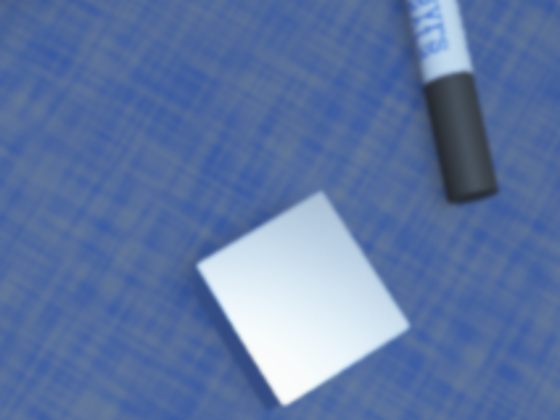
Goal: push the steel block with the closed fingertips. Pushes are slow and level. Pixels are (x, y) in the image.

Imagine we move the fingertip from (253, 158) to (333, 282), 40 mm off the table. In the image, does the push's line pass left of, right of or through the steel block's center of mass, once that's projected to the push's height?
Right of it

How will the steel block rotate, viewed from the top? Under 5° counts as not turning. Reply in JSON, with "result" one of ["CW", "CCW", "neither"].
{"result": "CW"}
